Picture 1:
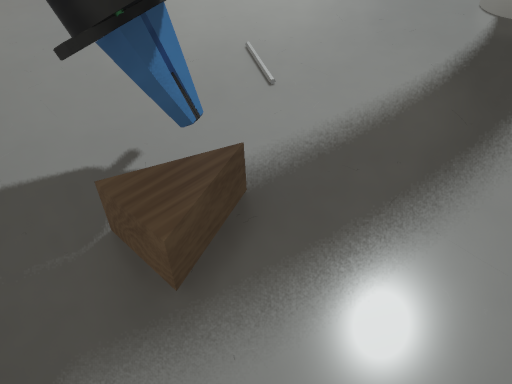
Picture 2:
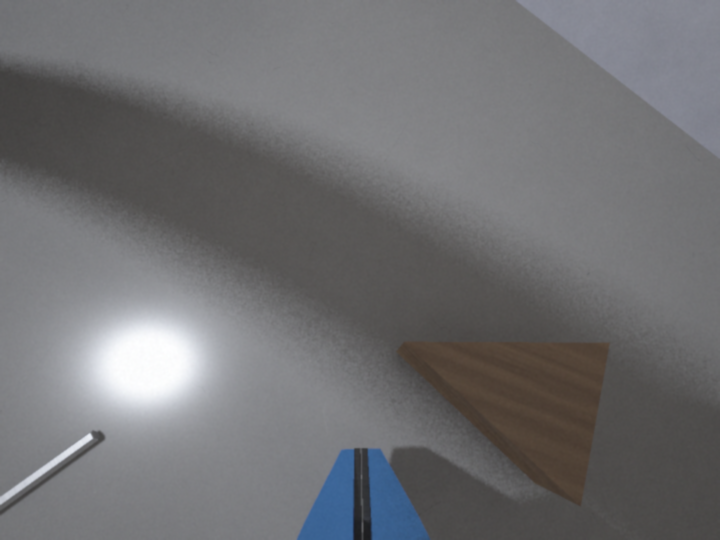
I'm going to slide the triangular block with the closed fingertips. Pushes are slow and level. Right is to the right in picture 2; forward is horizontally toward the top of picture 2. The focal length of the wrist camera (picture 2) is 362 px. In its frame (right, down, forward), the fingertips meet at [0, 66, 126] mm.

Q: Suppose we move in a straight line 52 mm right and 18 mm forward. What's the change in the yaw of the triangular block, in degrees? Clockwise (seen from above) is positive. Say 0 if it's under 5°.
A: 0
